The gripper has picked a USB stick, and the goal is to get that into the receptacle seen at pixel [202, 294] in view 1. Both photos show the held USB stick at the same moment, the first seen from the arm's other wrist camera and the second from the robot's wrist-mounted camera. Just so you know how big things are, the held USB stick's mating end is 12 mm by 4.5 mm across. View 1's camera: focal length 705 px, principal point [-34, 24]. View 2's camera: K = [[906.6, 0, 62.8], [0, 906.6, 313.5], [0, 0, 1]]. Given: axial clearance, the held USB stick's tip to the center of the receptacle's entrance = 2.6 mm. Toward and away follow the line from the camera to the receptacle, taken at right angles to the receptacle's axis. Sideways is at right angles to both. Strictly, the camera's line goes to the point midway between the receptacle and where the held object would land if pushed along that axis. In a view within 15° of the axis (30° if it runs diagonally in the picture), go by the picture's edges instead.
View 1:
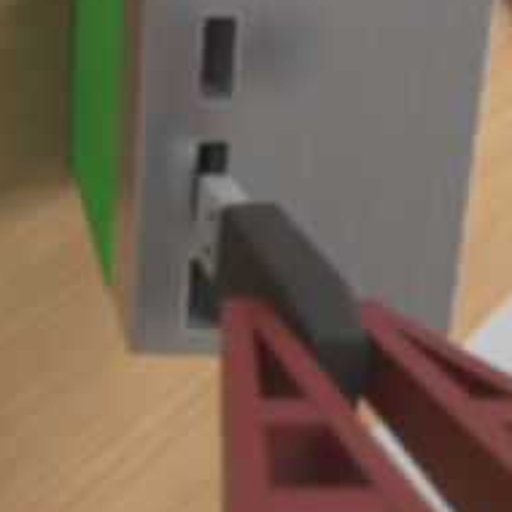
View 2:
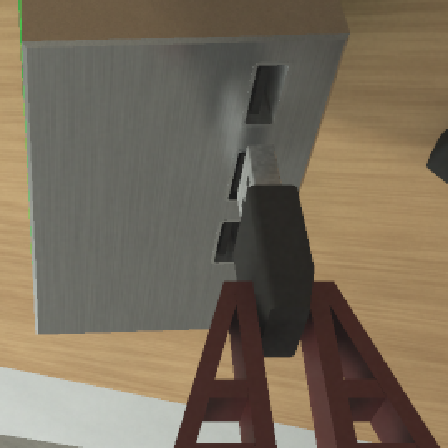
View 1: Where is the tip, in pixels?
[211, 213]

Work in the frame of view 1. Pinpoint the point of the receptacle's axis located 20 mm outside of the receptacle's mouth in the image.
[248, 381]

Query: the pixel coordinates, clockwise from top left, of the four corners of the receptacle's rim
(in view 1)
[188, 256], [221, 257], [216, 330], [184, 330]

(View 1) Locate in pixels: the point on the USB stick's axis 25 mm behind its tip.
[287, 325]

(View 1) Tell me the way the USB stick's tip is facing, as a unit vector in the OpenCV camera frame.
[-0.01, -0.25, 0.97]

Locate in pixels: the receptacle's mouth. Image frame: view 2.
[265, 95]

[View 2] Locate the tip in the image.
[254, 171]

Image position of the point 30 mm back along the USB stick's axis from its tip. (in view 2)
[278, 306]

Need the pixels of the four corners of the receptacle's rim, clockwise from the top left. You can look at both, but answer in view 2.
[257, 65], [289, 64], [273, 123], [244, 124]

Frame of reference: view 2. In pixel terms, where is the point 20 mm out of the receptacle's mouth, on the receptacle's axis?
[287, 189]

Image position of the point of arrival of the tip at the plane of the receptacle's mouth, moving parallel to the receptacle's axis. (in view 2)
[252, 159]

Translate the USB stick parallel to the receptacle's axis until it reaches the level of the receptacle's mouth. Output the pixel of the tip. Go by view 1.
[206, 205]

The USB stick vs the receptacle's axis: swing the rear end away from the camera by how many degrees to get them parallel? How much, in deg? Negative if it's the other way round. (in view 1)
-5

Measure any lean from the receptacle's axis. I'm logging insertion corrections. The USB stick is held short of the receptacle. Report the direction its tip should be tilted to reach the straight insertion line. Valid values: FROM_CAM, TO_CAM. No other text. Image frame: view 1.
FROM_CAM

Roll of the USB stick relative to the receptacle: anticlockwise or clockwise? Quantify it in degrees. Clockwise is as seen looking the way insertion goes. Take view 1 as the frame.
0 degrees

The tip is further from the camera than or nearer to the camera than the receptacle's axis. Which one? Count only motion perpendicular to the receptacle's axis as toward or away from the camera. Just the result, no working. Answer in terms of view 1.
Nearer

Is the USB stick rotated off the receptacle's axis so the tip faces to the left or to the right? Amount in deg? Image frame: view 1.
0 degrees

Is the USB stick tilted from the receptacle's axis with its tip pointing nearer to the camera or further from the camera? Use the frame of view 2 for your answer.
Further

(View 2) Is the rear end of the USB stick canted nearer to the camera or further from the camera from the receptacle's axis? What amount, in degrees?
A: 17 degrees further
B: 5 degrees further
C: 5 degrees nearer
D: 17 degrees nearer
C
